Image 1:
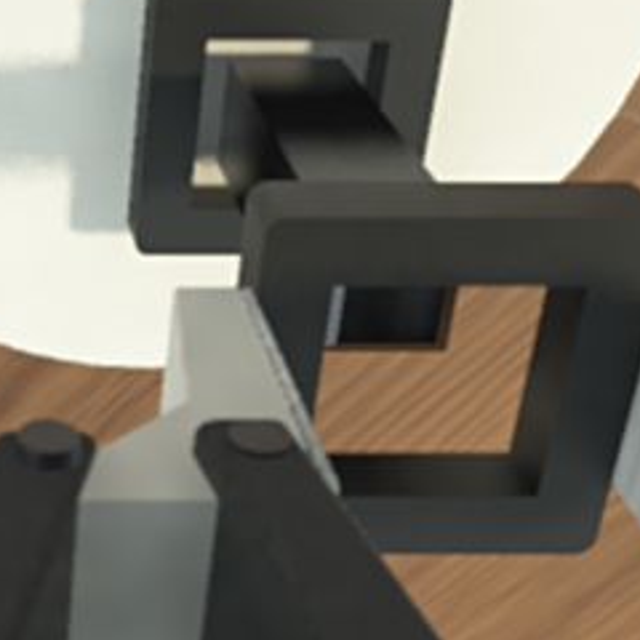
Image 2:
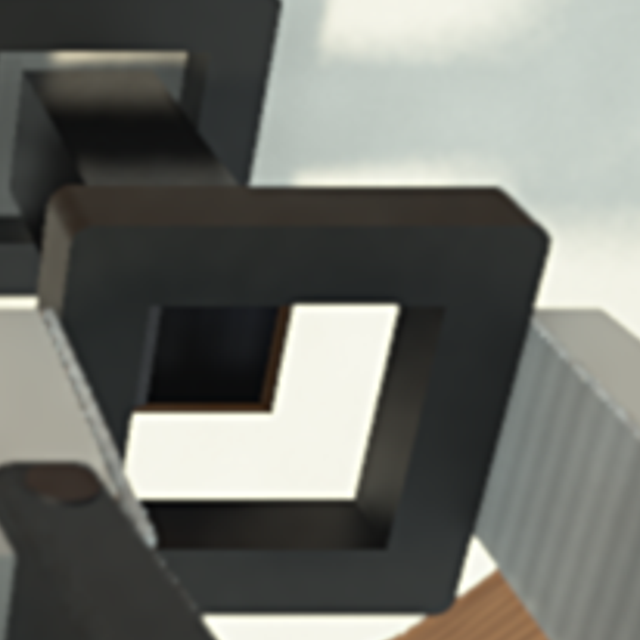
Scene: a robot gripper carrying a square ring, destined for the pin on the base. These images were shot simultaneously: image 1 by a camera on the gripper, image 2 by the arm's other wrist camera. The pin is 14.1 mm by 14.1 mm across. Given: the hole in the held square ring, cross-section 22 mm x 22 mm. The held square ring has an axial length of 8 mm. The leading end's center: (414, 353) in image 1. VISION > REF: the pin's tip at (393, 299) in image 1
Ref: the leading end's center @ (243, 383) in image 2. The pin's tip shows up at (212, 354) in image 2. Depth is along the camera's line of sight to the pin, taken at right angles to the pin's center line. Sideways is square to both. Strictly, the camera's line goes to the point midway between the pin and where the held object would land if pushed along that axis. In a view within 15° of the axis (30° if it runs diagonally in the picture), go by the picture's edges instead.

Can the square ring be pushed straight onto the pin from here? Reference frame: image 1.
Yes. It's lined up and straight, so slide it straight on.
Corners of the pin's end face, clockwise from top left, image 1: (349, 252), (453, 252), (436, 343), (335, 343)
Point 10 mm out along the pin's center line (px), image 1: (424, 348)
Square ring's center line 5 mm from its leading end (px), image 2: (262, 414)
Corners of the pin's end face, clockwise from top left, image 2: (161, 302), (281, 302), (261, 405), (144, 405)
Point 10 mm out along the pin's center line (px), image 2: (246, 413)
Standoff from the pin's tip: 0.80 cm
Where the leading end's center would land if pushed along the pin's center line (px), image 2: (215, 338)
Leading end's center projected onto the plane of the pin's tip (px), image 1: (390, 313)
